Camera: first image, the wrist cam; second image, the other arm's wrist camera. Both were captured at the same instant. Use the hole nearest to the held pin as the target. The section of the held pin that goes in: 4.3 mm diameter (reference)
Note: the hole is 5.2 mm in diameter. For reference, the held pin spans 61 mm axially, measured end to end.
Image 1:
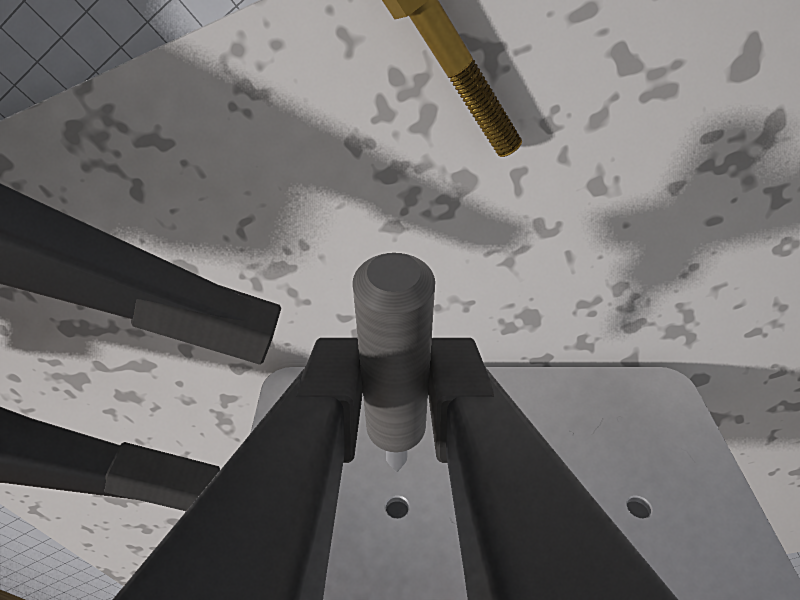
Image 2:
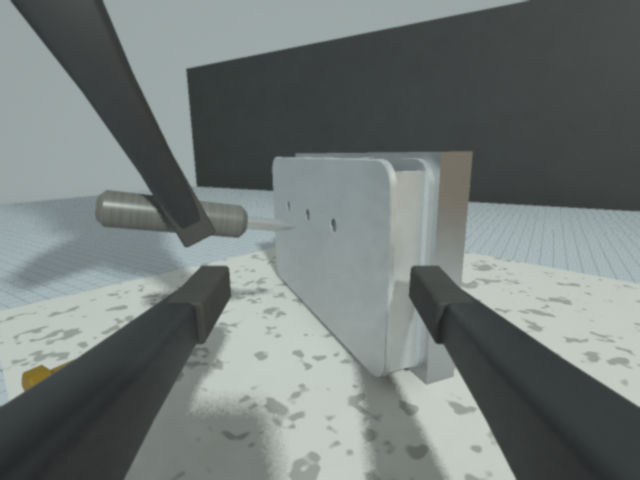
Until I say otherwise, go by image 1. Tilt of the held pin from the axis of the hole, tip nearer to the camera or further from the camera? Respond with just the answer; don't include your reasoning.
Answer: Further
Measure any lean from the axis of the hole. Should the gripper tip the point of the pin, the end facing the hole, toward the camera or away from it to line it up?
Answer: Toward the camera
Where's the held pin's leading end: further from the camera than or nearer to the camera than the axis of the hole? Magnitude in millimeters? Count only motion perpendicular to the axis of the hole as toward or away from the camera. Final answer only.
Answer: 1 mm nearer
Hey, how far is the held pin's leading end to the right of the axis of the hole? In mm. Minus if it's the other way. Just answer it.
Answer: 0
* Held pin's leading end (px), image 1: (396, 470)
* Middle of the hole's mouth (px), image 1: (397, 506)
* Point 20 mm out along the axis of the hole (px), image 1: (397, 453)
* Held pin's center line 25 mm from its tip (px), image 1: (395, 411)
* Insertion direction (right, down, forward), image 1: [0.00, 0.78, 0.63]
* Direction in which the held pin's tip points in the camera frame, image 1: [0.01, 0.65, 0.76]
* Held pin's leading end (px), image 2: (295, 227)
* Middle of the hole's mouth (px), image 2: (333, 225)
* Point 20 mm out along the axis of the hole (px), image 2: (281, 230)
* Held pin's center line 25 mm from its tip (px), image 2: (224, 220)
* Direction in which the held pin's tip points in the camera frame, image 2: [0.91, 0.08, 0.41]
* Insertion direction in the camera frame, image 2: [0.92, -0.10, 0.37]
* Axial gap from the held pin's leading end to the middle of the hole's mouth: 15 mm
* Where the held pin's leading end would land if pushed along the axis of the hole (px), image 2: (333, 223)
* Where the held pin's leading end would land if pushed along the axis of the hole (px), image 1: (396, 509)
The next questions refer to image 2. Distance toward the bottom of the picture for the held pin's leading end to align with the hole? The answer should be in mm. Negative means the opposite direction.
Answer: 1
